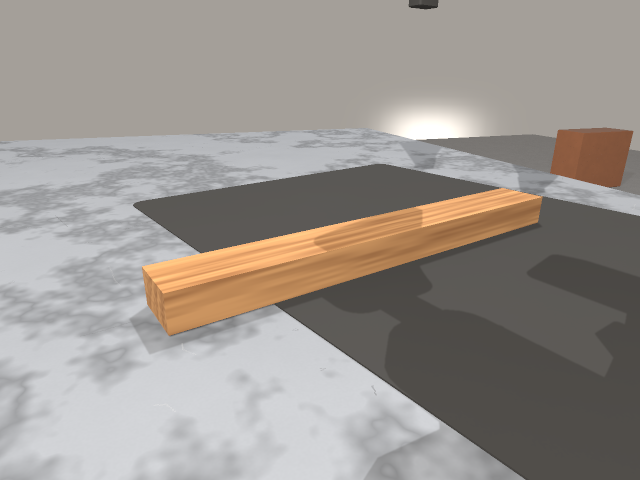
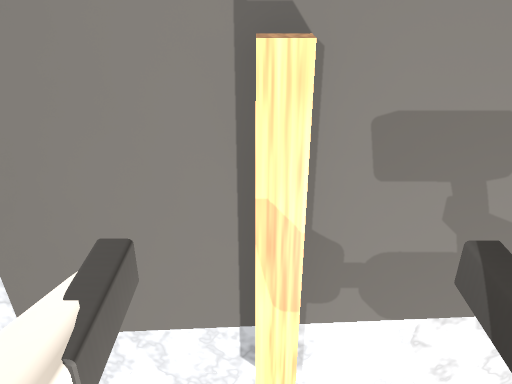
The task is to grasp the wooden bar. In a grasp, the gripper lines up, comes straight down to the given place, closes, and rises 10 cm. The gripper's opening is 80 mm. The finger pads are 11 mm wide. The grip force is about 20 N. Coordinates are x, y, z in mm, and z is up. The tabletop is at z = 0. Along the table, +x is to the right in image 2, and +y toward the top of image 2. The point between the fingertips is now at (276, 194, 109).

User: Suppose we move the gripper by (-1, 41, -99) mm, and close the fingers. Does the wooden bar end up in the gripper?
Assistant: Yes.
